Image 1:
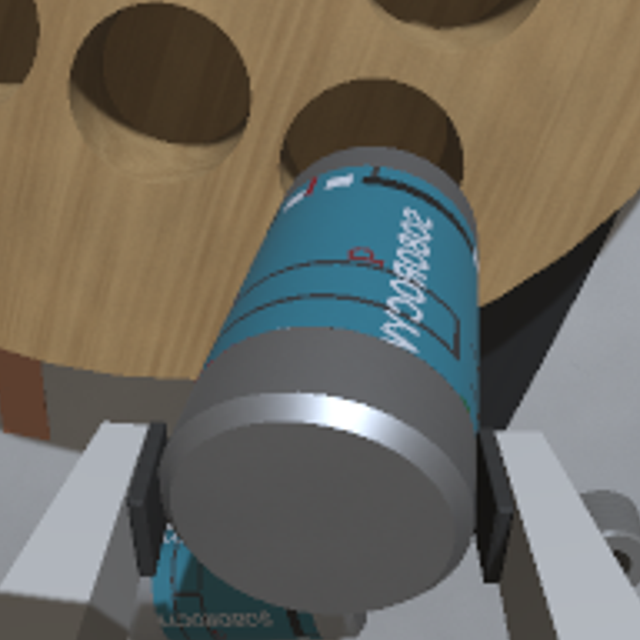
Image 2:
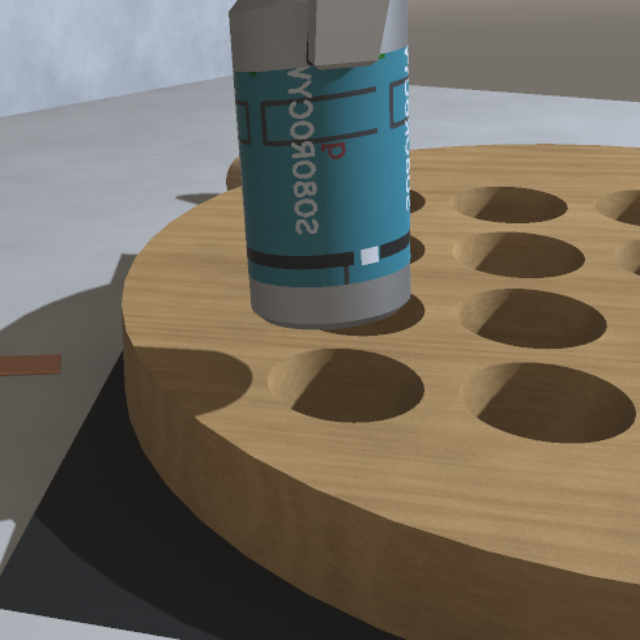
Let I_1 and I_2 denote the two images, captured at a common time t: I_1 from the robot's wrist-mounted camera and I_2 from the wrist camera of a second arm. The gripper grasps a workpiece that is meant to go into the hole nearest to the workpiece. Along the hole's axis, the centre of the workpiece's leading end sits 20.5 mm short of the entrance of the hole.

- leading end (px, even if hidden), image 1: (377, 235)
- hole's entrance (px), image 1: (371, 168)
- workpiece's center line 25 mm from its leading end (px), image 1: (359, 314)
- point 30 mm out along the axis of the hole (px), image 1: (379, 230)
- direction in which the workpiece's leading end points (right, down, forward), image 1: [0.13, -0.39, 0.91]
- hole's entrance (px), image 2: (344, 383)
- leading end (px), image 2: (329, 307)
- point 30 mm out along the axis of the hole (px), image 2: (355, 266)
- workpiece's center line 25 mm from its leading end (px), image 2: (324, 198)
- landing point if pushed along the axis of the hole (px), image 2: (323, 385)
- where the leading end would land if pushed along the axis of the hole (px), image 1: (372, 193)
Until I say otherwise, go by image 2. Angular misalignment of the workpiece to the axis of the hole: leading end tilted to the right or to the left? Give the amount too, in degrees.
7° right
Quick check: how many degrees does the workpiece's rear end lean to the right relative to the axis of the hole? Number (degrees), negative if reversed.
-7
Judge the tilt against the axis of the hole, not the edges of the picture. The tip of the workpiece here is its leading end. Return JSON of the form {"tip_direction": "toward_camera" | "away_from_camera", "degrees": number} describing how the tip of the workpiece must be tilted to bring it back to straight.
{"tip_direction": "away_from_camera", "degrees": 7}
